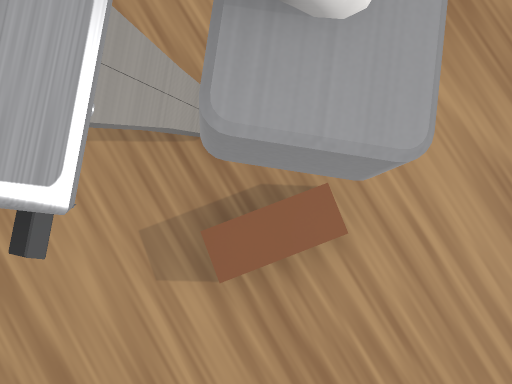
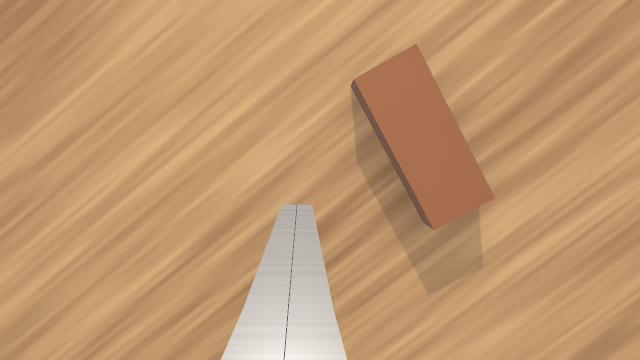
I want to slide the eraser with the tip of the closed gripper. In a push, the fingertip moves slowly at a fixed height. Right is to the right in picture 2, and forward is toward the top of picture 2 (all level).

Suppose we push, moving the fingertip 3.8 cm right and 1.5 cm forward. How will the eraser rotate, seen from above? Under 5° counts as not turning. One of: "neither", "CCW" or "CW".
CCW
